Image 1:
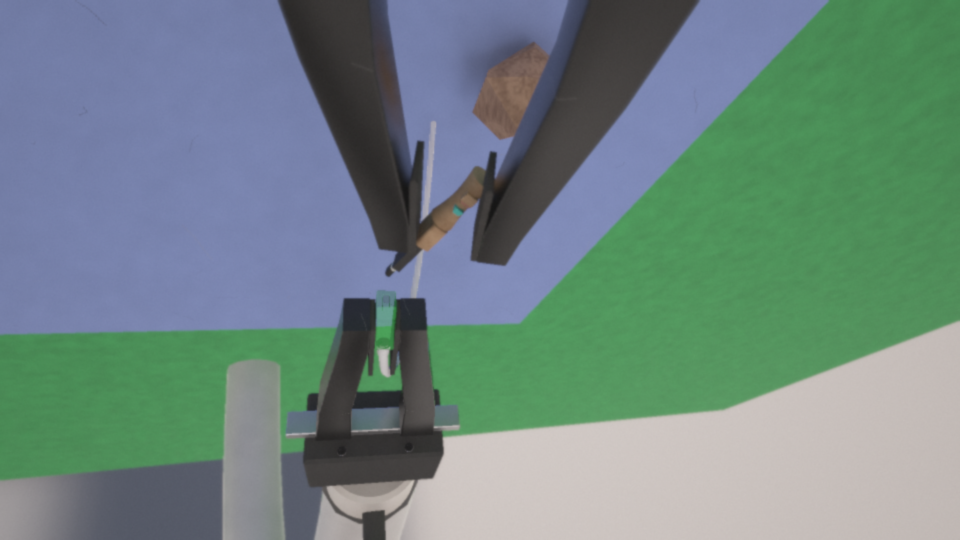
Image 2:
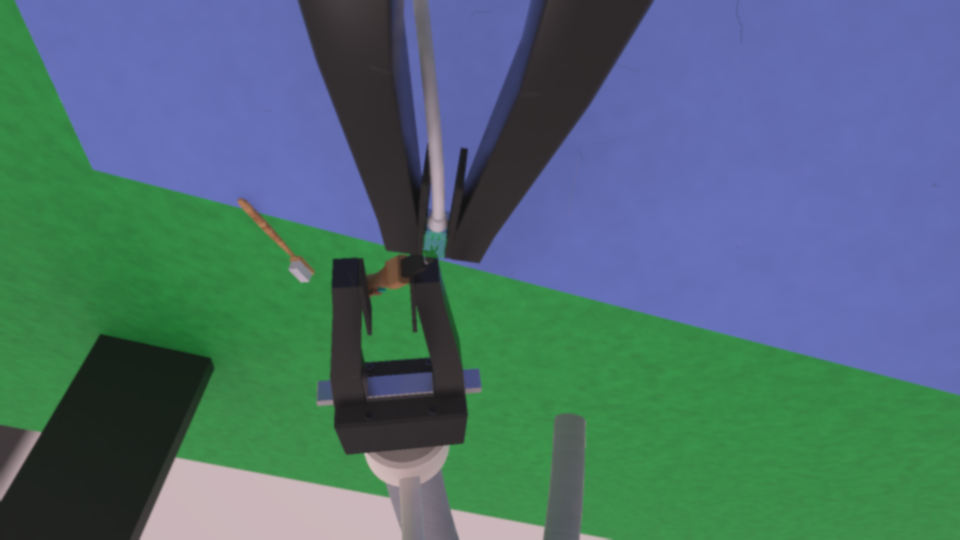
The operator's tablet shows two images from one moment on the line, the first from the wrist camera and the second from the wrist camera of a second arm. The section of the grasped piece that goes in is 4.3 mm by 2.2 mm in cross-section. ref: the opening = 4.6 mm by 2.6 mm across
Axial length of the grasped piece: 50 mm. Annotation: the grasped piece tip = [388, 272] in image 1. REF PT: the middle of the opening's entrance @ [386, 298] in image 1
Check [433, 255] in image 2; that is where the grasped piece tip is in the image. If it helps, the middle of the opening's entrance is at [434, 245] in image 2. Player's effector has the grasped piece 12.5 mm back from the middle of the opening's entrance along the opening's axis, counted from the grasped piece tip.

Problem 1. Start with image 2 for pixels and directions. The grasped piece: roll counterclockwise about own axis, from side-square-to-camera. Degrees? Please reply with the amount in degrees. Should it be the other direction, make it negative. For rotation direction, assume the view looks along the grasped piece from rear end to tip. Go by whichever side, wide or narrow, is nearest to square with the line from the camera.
+26
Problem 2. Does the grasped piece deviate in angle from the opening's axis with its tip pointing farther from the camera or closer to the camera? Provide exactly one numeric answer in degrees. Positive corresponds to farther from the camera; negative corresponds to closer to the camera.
+8
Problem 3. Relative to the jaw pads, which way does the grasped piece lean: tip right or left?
Right
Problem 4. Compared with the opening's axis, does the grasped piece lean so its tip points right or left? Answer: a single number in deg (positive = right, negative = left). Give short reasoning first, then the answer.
Tip at [433, 255]
50 mm back along its center line: [368, 285]
If it were straight, that would be at [429, 283]
The difference has a component of 58.9 px left
At about 2.3 px/mm, that's 58.9 / 2.3 = 25.6 mm
Its rear end leans asin(25.6 / 50) = 31° that way, so its tip points right
Final answer: +31
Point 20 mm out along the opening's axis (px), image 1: [389, 255]
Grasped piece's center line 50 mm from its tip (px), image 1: [483, 178]
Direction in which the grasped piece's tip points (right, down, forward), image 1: [-0.65, 0.56, 0.52]
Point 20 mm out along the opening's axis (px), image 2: [432, 259]
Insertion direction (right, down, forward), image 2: [0.12, -0.23, -0.97]
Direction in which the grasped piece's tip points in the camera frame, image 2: [0.62, -0.24, -0.75]
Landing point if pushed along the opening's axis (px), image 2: [434, 245]
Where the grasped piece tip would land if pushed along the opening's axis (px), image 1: [386, 298]
